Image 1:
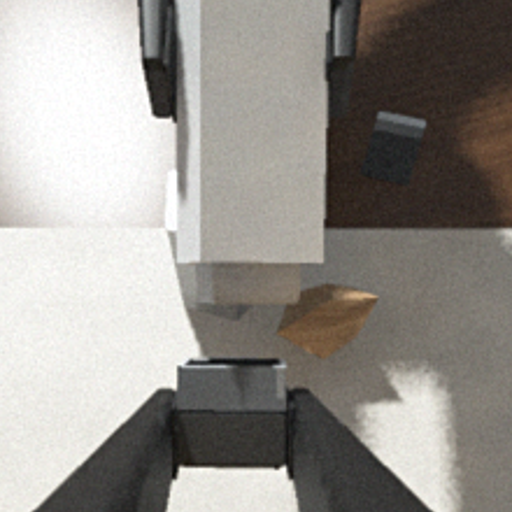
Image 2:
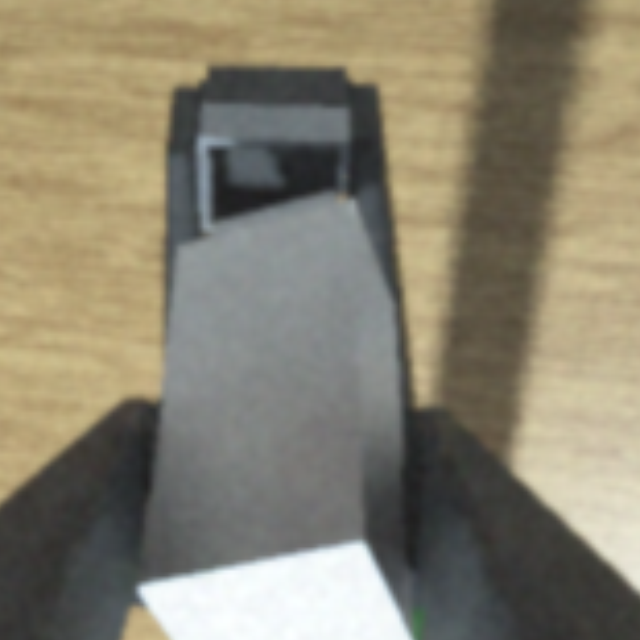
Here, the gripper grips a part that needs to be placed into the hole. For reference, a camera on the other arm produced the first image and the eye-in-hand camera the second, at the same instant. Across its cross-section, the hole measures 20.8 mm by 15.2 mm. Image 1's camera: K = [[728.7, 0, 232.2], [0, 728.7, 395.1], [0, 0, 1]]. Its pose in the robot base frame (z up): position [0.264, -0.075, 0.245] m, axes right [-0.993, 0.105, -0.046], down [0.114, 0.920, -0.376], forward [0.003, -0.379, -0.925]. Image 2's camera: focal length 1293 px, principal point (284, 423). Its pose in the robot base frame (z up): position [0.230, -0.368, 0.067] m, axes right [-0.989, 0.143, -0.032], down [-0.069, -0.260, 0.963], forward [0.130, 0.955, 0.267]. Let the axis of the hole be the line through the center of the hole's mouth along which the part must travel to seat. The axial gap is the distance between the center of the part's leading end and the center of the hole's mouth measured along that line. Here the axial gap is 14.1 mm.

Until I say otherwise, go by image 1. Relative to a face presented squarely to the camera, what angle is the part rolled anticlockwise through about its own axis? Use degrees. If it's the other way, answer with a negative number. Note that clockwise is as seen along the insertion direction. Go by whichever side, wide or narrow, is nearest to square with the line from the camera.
18
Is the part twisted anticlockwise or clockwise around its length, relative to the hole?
Anticlockwise
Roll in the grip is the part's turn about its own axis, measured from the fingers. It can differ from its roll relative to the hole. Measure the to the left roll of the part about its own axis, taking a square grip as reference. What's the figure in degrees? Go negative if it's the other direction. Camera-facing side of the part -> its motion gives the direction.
-20
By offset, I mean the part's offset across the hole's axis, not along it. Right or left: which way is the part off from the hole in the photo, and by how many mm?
Right, 3.0 mm
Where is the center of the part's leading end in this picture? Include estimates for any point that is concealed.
(246, 302)
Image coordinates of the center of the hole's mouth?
(233, 361)
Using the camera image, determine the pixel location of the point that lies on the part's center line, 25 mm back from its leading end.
(247, 192)
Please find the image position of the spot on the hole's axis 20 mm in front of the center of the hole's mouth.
(234, 276)
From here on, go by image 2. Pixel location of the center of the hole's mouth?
(273, 187)
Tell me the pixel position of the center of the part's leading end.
(289, 240)
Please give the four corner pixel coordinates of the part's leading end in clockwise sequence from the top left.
(217, 222), (333, 191), (359, 258), (248, 287)
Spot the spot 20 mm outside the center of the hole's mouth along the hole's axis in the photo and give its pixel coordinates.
(269, 263)
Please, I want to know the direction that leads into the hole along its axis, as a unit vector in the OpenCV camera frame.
[0.02, -0.73, 0.69]
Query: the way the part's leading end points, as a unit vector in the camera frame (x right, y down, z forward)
[0.02, -0.73, 0.69]
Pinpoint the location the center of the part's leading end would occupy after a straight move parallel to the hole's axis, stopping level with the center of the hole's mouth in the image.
(290, 188)
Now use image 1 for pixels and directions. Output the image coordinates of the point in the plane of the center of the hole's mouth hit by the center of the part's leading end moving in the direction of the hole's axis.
(246, 362)
